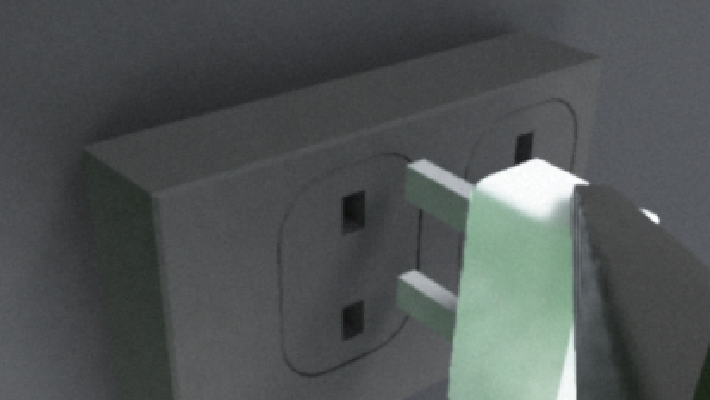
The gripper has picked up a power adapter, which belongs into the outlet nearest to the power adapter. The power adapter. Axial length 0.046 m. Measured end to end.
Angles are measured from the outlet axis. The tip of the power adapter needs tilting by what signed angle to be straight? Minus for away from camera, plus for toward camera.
-2°
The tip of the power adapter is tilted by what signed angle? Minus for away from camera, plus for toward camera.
+2°
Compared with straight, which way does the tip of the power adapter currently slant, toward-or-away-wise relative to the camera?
Toward the camera
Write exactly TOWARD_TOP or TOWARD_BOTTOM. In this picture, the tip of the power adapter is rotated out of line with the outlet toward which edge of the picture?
TOWARD_TOP
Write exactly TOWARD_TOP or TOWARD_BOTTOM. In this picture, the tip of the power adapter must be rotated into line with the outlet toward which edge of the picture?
TOWARD_BOTTOM
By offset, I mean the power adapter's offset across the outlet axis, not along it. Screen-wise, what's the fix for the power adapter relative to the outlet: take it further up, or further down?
Take it further down on the screen.
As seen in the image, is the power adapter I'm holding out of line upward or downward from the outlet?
upward
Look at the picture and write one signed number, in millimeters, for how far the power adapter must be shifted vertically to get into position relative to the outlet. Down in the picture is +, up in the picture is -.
+10 mm
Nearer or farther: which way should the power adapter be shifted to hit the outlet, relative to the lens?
Nearer
